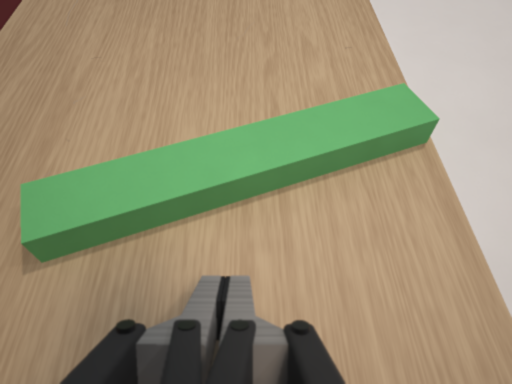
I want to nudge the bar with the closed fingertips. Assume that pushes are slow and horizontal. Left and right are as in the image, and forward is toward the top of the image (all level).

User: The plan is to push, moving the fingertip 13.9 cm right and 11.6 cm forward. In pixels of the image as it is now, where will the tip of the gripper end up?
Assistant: (490, 88)

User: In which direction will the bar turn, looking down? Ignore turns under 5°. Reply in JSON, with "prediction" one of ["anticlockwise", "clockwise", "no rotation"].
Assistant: {"prediction": "no rotation"}

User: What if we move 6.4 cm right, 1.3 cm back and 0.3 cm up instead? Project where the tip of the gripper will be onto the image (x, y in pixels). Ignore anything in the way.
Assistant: (418, 329)
